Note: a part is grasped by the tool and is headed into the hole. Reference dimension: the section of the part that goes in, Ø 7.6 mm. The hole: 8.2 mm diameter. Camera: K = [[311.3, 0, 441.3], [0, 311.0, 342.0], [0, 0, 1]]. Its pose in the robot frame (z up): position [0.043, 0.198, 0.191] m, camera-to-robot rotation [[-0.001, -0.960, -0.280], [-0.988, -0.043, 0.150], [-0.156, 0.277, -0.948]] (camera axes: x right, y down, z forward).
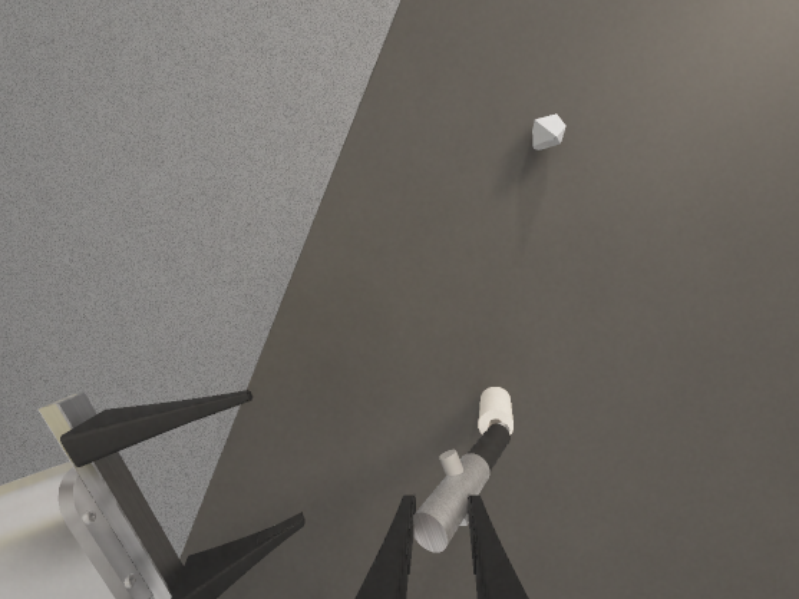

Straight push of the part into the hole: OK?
Not yet. Swing the part's back end 19 degrees right and 5 degrees to the far side, pivoting on its leading end. Shift the part 3.8 mm left and 2.3 mm to the far side. Then push it straight in.

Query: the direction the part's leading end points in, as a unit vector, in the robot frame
[-0.06, -0.33, -0.94]

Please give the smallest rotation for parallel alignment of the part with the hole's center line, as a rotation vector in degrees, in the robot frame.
[19, -4, 0]

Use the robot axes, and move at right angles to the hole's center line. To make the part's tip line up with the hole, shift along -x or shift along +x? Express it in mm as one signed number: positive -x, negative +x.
2.6

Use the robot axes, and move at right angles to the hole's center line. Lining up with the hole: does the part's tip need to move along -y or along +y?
+y

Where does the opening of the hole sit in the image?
[495, 425]

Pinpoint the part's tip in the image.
[502, 428]

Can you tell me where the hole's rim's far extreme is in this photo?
[496, 432]

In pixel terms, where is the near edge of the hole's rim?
[495, 419]

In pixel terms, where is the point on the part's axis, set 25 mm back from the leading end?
[486, 451]

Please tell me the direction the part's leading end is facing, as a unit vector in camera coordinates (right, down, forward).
[0.48, -0.19, 0.86]

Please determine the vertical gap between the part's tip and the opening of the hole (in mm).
6.9 mm

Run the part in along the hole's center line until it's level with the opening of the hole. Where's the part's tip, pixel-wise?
[502, 422]

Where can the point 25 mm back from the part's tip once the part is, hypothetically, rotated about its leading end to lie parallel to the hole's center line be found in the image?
[504, 457]
